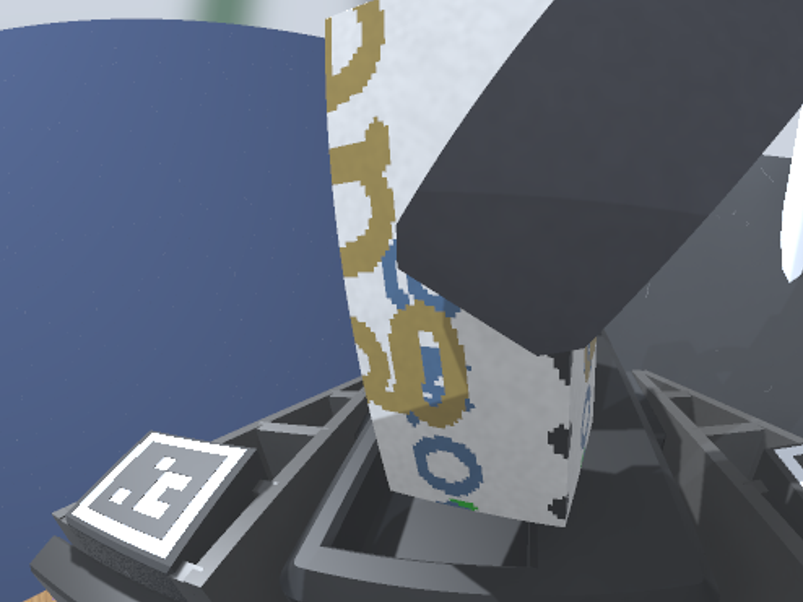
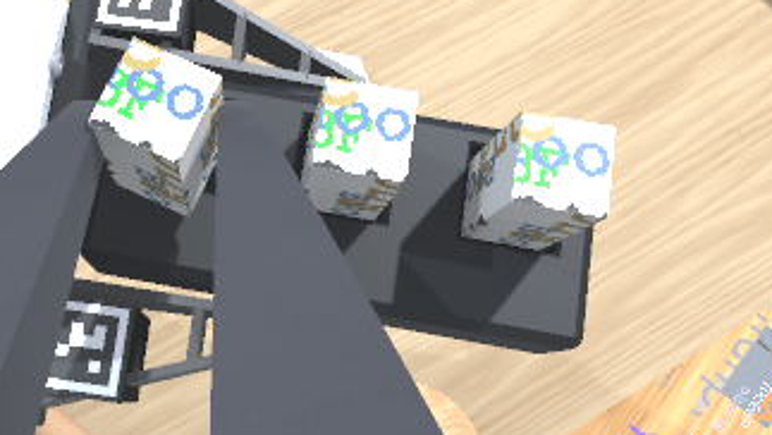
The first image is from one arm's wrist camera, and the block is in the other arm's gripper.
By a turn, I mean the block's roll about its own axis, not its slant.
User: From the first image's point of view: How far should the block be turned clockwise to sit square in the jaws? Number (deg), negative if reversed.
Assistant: -25
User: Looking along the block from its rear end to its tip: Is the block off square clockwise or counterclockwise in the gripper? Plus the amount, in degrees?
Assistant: Clockwise, 25°
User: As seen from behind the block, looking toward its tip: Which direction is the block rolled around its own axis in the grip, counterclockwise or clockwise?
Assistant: Clockwise
